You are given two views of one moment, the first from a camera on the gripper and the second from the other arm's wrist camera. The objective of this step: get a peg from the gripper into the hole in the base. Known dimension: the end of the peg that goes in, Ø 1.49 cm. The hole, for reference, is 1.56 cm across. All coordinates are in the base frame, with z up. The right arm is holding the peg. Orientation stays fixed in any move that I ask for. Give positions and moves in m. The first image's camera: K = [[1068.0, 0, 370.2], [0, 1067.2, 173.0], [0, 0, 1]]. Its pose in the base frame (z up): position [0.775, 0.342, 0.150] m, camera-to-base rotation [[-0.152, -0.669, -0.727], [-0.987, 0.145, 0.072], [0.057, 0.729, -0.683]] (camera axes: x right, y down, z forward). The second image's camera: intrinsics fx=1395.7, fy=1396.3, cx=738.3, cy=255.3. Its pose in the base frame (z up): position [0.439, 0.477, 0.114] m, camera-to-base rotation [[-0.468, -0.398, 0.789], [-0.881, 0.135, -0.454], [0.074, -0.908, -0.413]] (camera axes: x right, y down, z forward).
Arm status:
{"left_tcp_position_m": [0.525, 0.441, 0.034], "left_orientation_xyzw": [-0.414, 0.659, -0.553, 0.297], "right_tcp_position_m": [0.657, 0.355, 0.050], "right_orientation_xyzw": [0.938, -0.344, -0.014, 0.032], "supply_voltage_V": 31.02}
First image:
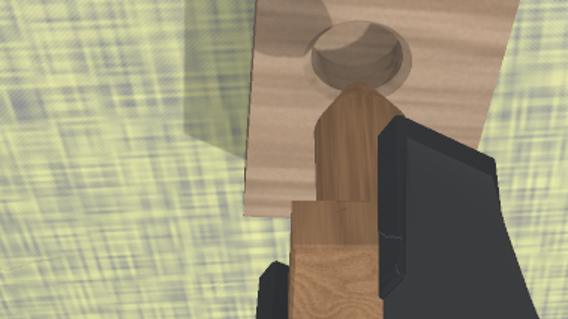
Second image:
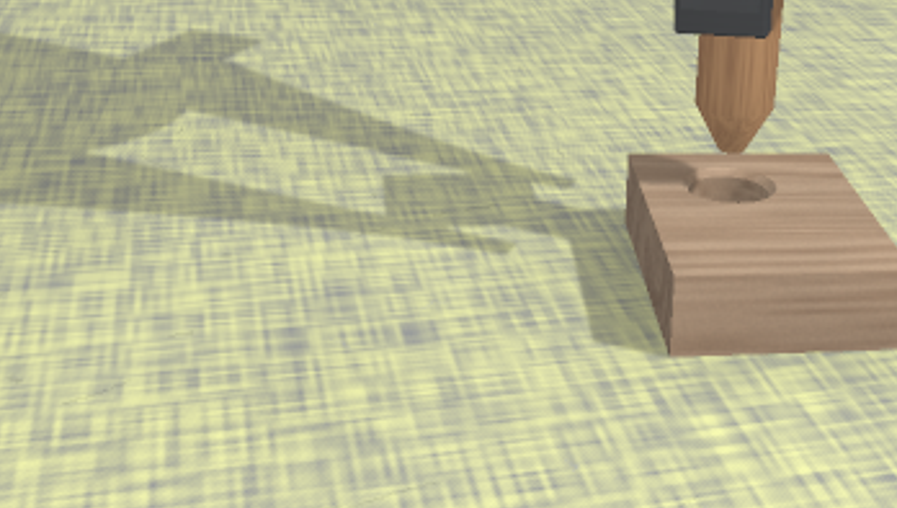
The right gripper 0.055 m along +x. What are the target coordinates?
[0.712, 0.355, 0.050]
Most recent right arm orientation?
[0.938, -0.344, -0.014, 0.032]
